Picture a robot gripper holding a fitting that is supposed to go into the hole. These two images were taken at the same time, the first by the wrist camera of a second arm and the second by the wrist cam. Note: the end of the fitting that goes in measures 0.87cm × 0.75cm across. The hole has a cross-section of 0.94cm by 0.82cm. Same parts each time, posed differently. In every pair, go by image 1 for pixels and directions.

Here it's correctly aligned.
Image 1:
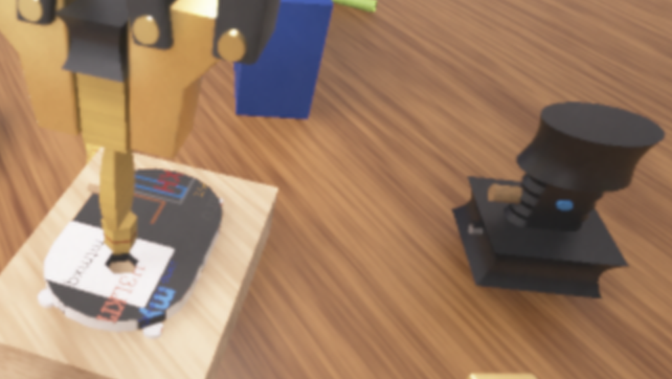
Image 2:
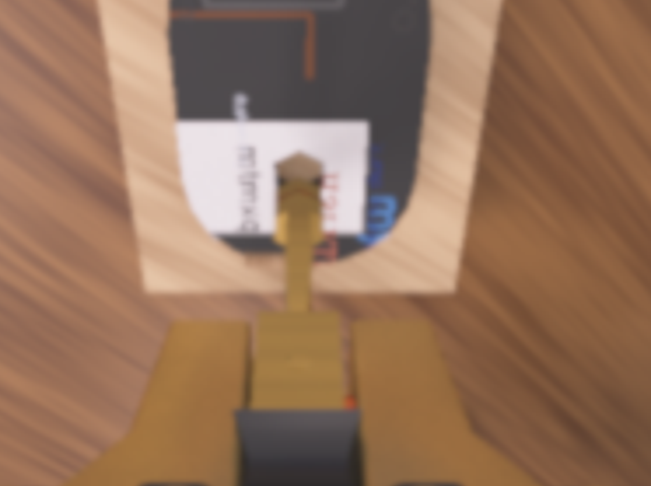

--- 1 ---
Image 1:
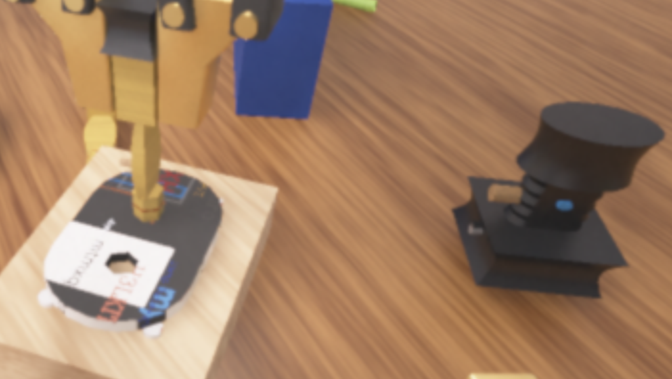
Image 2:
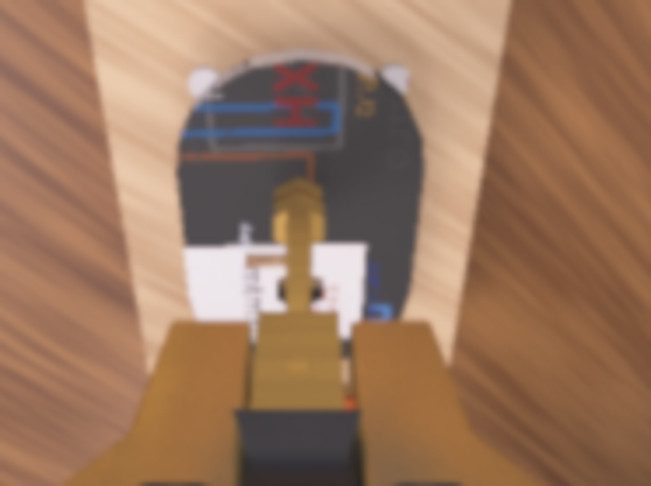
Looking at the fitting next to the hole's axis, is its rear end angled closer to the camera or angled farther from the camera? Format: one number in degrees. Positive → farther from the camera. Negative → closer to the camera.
1

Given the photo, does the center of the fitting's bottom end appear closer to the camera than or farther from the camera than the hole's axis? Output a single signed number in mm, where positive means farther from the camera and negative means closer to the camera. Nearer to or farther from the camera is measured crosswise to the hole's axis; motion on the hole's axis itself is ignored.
19.1

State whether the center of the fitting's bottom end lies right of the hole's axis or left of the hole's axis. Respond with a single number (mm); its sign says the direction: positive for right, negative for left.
7.9

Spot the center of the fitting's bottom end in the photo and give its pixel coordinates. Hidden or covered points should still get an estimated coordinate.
(148, 213)

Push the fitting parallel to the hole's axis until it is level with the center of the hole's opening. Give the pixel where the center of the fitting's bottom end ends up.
(148, 215)

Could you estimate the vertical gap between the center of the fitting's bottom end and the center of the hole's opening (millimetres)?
1.1

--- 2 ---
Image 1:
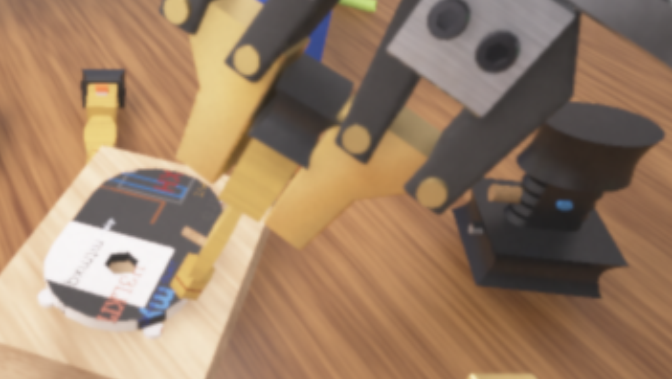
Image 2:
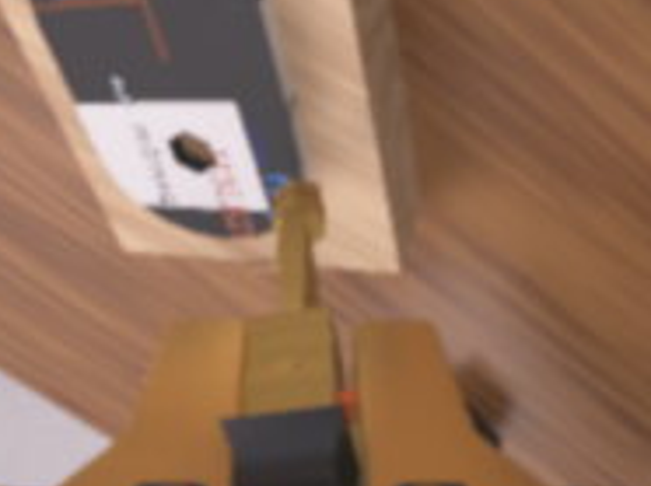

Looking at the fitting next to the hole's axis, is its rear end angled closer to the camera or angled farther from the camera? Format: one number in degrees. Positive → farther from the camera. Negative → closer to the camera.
-4

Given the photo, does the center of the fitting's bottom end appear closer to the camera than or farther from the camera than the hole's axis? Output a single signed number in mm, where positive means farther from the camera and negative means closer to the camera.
-12.6

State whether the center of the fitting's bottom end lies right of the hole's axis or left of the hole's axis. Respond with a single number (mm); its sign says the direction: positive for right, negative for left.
16.7

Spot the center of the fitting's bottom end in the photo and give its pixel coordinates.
(185, 287)

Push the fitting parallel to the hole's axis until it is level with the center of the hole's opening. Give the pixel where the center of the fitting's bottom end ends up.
(185, 298)

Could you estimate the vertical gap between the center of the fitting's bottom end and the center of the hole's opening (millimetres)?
3.9

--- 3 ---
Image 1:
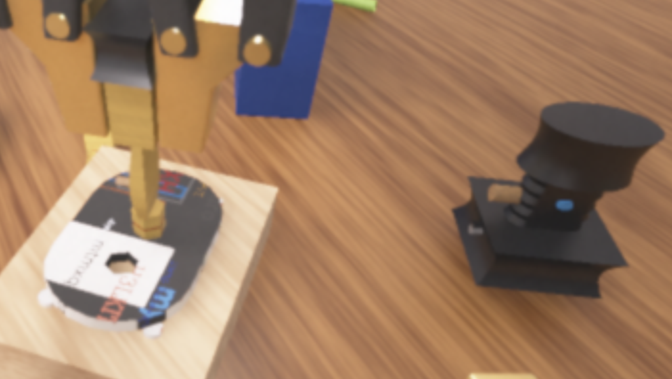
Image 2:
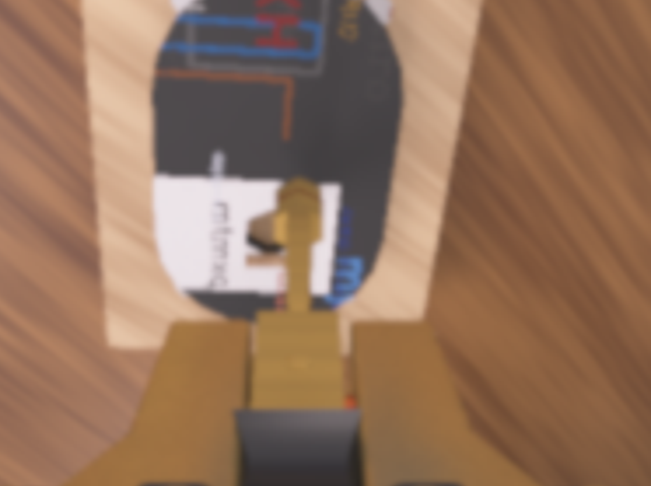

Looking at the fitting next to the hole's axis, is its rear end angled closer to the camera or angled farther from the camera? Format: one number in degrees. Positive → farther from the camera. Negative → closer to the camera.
-5

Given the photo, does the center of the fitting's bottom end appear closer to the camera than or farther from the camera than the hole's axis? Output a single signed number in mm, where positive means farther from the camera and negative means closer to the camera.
7.5

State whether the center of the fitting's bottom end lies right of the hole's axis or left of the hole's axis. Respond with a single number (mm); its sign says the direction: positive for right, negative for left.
7.8

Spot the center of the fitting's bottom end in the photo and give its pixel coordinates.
(149, 229)

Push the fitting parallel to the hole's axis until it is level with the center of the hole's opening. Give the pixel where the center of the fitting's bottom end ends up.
(149, 243)

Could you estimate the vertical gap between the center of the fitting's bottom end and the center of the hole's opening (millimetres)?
5.1

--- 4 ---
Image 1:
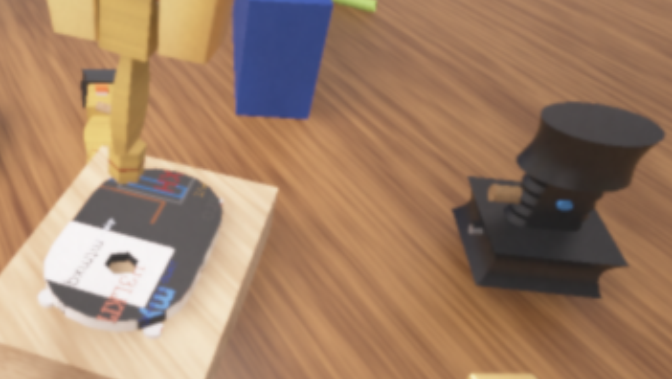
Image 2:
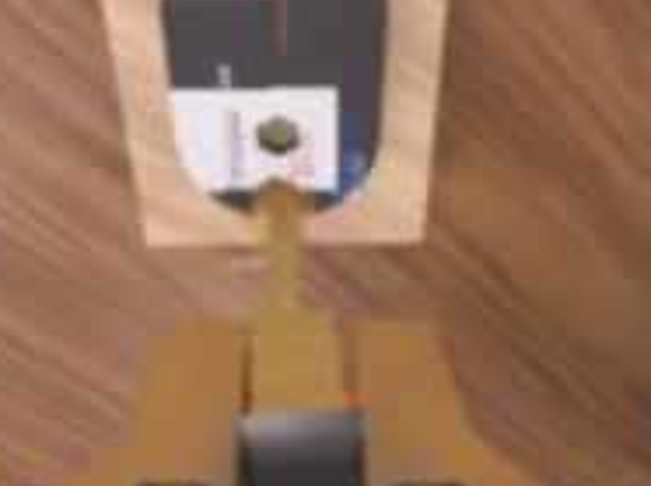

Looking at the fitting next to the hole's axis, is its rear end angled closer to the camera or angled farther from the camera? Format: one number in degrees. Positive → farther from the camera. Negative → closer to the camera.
-2

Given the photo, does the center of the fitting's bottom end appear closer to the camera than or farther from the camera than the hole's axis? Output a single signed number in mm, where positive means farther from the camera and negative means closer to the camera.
3.7

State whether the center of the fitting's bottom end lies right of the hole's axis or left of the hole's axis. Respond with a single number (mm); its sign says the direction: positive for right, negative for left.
2.0

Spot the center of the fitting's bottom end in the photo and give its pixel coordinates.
(125, 173)

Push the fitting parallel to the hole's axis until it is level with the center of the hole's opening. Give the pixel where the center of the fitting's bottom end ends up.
(128, 253)

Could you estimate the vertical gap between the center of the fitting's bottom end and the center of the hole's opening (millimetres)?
26.4

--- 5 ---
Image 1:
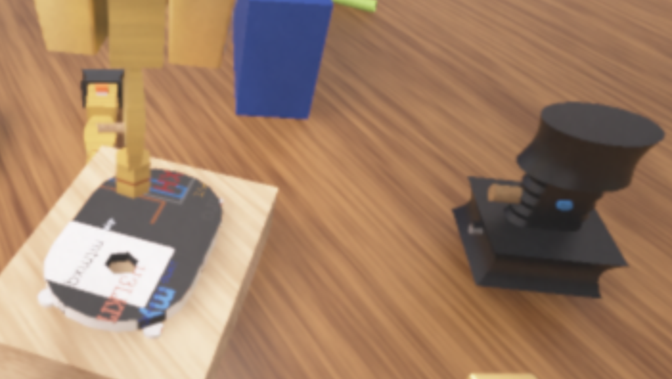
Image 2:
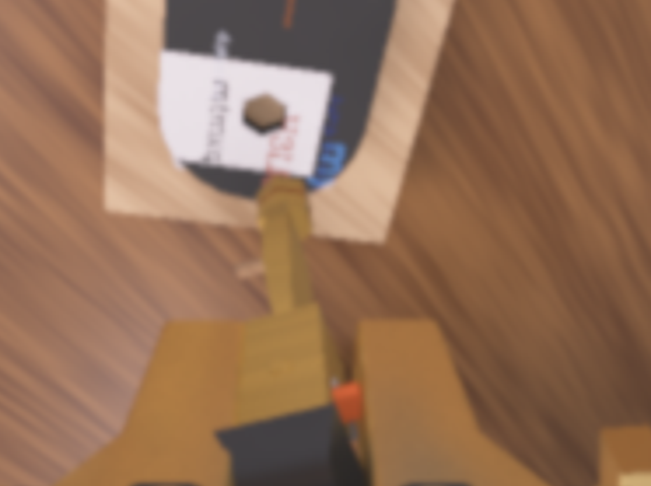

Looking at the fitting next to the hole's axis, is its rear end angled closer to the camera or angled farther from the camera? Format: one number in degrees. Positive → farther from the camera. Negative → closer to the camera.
-1

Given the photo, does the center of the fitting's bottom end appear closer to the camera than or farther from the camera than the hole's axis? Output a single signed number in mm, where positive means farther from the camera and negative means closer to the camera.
-1.6

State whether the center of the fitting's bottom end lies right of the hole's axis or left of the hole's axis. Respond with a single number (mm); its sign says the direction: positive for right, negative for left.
3.5

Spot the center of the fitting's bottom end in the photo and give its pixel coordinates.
(132, 186)

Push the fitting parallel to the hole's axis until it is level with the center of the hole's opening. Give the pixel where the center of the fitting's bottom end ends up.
(134, 266)

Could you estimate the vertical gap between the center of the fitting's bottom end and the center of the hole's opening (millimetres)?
26.5
